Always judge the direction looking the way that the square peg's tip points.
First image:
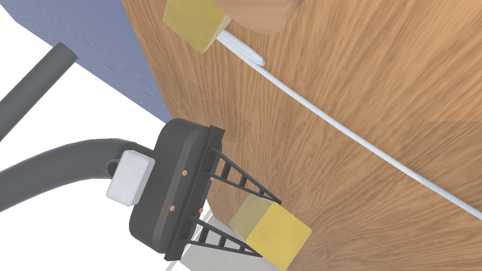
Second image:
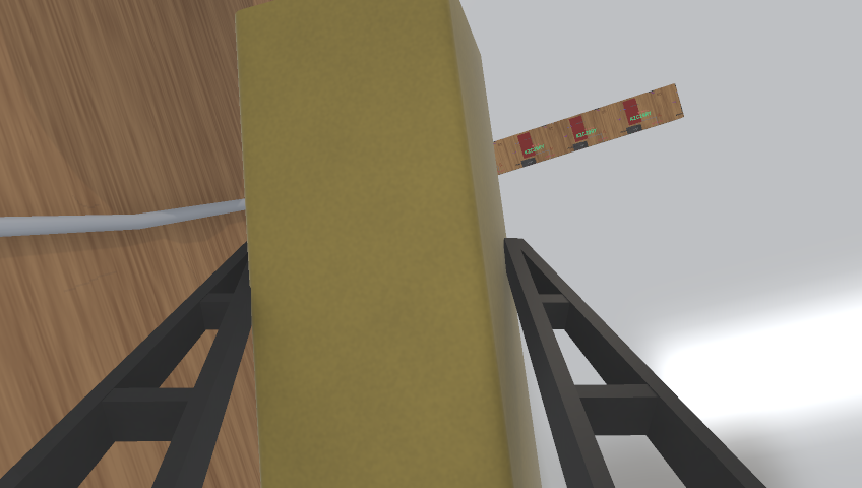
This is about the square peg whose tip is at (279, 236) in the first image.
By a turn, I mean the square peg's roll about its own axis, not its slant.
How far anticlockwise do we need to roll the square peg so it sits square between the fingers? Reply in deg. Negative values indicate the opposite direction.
-19

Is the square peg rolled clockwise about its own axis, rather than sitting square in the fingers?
no

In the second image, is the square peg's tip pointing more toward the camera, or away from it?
away
